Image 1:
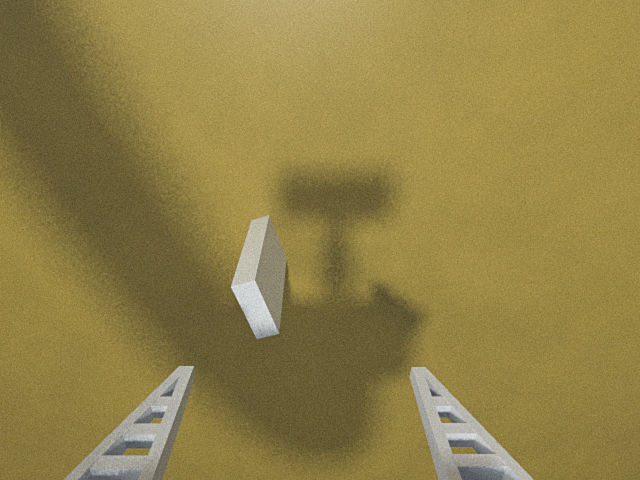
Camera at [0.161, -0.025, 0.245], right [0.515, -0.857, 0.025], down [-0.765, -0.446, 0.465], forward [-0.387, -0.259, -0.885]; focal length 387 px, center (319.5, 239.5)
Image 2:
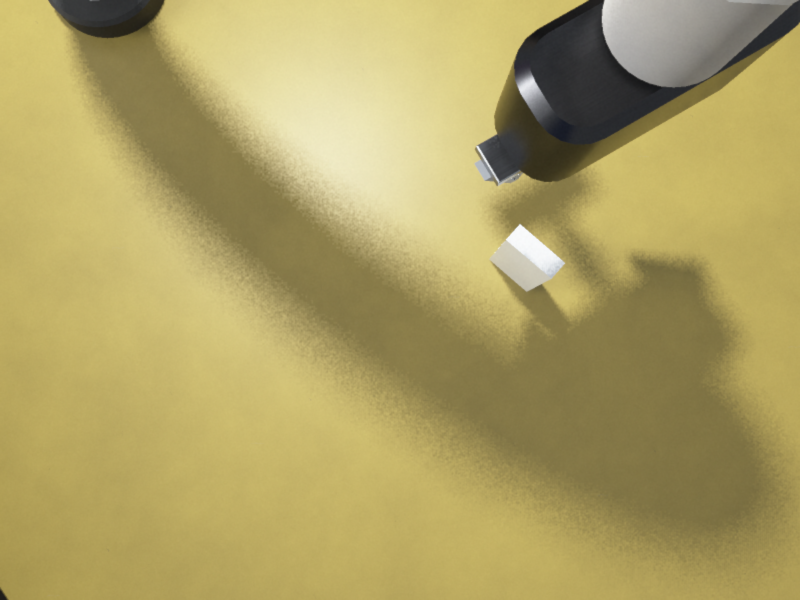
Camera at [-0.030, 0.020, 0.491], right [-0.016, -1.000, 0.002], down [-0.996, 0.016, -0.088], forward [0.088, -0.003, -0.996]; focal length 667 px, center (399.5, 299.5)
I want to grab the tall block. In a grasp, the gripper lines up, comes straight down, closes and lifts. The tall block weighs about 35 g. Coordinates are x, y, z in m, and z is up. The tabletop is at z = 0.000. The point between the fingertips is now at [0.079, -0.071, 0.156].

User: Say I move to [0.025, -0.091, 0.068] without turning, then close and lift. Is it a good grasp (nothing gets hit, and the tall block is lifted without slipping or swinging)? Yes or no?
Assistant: No

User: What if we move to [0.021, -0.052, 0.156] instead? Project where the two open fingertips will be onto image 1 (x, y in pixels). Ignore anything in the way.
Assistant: [80, 455] and [271, 454]

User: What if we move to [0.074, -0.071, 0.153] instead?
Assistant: [191, 373] and [399, 373]

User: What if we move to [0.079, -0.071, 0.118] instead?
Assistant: [219, 298] and [388, 299]

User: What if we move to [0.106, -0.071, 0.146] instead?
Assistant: [237, 289] and [453, 292]
